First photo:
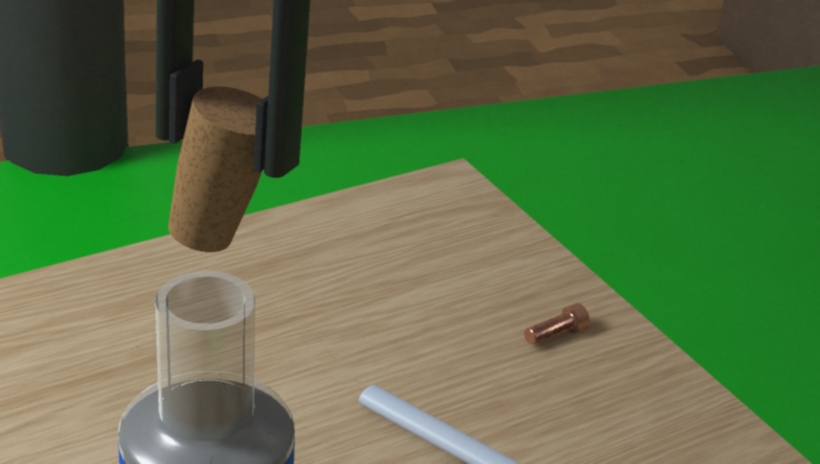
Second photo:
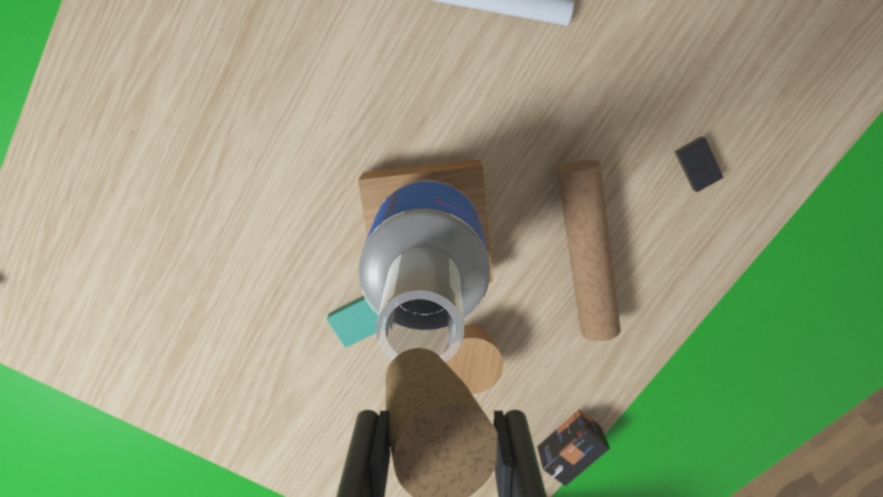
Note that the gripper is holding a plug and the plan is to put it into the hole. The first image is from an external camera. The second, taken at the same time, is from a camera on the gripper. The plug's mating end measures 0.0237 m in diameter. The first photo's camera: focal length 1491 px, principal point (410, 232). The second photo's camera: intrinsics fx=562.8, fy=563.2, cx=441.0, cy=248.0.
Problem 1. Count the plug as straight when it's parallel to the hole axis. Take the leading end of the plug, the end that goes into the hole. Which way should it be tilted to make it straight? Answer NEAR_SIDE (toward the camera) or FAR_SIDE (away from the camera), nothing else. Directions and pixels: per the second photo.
NEAR_SIDE
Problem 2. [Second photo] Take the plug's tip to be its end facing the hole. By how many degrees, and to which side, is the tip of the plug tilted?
11° to the left
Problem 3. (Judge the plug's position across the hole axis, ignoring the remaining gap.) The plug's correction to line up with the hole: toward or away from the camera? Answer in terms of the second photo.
Toward
